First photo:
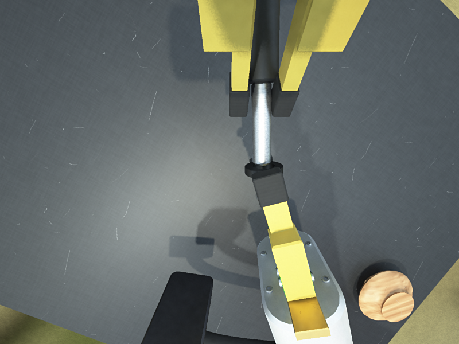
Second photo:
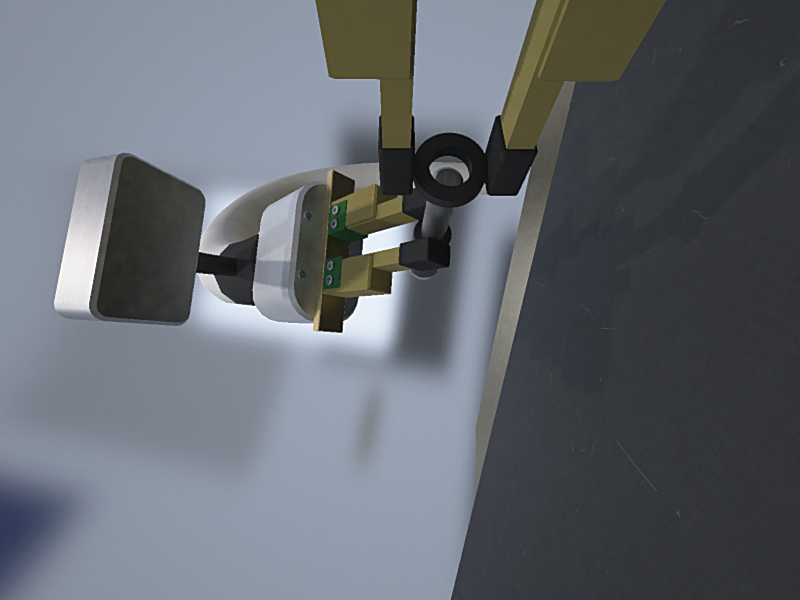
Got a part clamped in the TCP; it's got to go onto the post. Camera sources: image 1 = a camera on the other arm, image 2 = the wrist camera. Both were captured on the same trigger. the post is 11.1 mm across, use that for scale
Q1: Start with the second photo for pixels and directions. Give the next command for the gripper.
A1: Shift the part 1 mm nearer to the camera. Then push it straight on.

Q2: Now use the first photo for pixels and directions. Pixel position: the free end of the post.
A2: (261, 163)

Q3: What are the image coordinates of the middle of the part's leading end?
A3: (263, 165)

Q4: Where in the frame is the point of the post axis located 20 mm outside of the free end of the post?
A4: (262, 192)

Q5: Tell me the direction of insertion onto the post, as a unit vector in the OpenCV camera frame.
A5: [-0.06, -0.95, -0.31]

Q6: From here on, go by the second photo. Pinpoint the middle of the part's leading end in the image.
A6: (448, 174)

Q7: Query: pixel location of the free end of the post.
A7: (447, 179)

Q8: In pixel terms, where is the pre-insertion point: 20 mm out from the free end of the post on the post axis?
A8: (459, 140)

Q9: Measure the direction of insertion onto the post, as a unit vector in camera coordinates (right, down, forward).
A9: [-0.01, 0.18, 0.98]

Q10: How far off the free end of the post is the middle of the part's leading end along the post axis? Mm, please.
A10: 1 mm

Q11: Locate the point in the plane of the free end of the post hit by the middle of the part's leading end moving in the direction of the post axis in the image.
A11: (447, 176)

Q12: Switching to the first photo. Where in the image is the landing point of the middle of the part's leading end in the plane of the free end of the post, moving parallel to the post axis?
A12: (263, 163)
